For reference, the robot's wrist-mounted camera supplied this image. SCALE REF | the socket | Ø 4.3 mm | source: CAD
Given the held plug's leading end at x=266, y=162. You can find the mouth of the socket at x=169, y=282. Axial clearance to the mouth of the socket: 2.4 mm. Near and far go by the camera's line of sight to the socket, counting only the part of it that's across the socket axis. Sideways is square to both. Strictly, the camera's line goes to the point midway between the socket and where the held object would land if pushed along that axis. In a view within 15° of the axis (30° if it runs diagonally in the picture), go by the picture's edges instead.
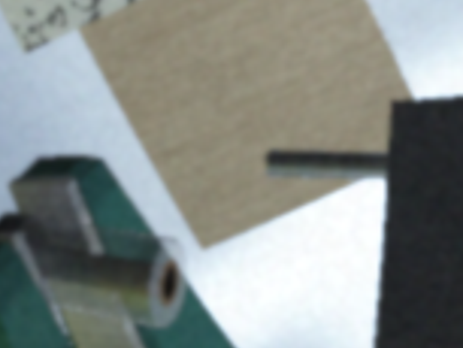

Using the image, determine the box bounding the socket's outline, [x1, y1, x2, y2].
[161, 265, 176, 300]
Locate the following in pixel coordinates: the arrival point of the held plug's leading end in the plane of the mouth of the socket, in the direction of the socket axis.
x=250, y=160
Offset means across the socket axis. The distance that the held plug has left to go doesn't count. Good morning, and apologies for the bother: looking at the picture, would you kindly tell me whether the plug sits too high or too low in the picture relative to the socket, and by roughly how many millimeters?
Too high, by 17.3 mm
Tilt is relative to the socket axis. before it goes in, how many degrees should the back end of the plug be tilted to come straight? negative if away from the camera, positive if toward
+9°
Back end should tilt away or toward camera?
toward
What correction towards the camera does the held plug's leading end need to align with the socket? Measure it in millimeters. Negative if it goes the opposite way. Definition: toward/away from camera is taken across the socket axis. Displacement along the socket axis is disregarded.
24.0
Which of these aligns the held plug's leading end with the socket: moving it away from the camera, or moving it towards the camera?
towards
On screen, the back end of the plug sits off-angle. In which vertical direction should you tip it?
Down
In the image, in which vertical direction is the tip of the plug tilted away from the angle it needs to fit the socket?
Down
